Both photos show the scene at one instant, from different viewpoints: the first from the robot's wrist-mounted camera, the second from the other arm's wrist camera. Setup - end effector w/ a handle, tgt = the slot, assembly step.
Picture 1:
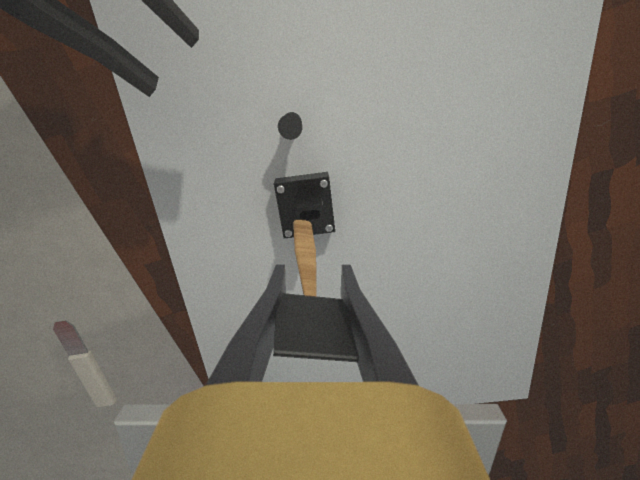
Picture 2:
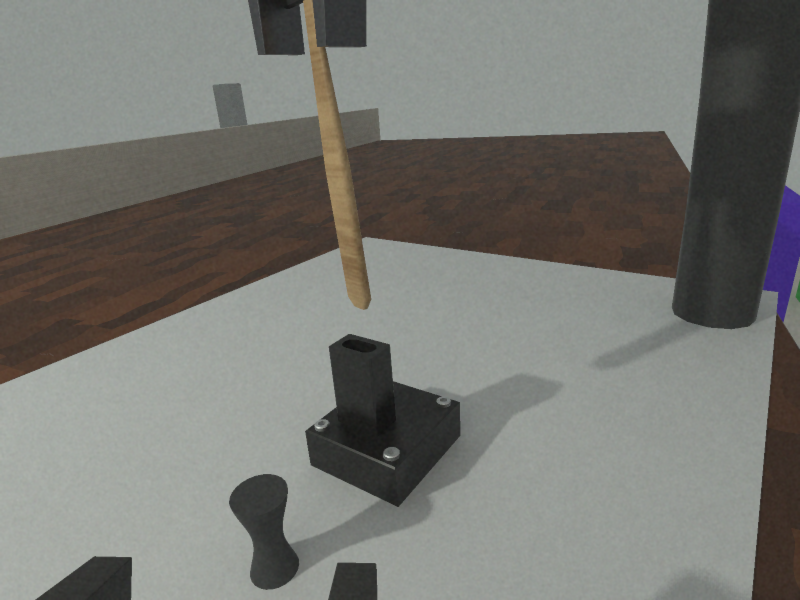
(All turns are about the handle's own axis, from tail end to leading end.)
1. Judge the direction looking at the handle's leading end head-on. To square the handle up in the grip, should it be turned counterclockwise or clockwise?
clockwise
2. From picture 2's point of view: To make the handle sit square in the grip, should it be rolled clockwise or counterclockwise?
counterclockwise
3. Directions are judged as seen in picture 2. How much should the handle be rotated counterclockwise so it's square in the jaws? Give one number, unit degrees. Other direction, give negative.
8
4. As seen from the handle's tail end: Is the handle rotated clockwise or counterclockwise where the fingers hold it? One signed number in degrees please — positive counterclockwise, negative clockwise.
-8
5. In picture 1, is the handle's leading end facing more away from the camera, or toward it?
away
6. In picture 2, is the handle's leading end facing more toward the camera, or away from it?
away
